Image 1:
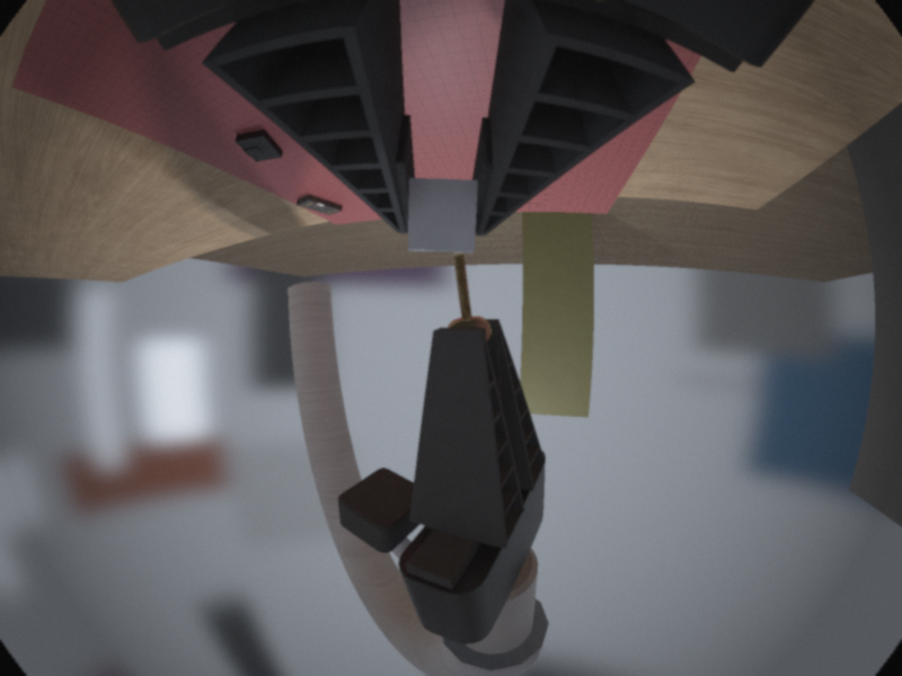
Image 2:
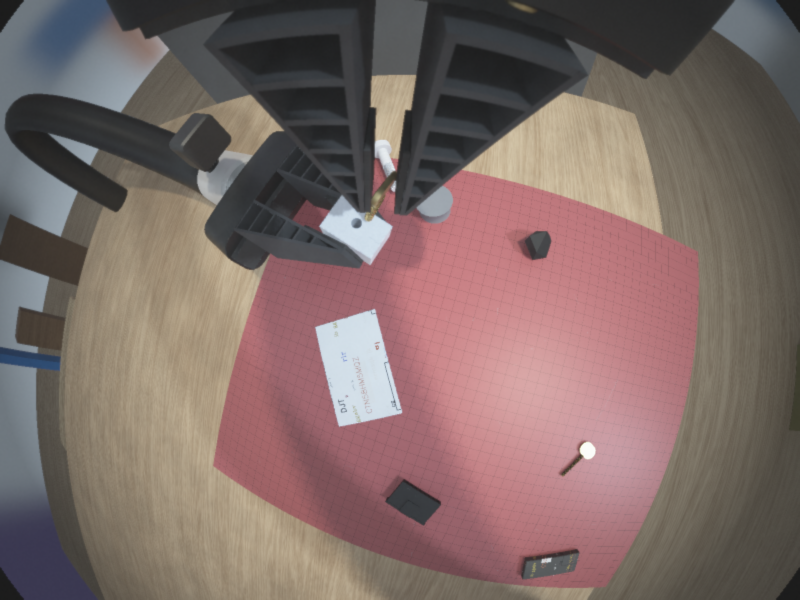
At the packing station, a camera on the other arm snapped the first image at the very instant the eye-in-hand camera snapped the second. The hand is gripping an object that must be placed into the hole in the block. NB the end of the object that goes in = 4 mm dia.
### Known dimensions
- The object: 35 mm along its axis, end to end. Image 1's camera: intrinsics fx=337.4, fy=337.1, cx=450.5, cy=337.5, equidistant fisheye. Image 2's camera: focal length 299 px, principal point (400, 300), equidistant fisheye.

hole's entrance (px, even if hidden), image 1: (444, 246)
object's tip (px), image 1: (458, 253)
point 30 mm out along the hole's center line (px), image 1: (441, 336)
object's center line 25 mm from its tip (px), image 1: (467, 322)
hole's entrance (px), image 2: (356, 223)
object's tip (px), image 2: (368, 218)
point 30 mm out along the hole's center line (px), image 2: (354, 200)
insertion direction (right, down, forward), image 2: [-0.11, 0.02, 0.99]
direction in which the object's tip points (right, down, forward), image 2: [-0.29, 0.12, 0.95]
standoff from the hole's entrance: 2.2 mm
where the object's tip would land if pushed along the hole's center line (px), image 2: (368, 219)
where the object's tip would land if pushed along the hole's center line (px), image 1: (458, 246)
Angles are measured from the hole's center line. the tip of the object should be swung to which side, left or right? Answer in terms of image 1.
right
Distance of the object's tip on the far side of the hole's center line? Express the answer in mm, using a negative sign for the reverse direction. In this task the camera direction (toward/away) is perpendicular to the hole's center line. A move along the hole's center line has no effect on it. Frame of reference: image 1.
3.6
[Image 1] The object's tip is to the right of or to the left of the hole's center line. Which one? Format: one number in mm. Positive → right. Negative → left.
4.3
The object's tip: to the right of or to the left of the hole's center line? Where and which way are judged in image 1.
right
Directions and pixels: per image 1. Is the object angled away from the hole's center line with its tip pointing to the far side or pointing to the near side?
near side
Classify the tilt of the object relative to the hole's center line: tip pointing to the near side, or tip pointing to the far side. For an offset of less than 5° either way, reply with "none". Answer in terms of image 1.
near side
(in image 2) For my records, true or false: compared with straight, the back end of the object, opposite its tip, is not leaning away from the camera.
False
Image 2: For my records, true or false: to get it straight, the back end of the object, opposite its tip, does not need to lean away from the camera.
True
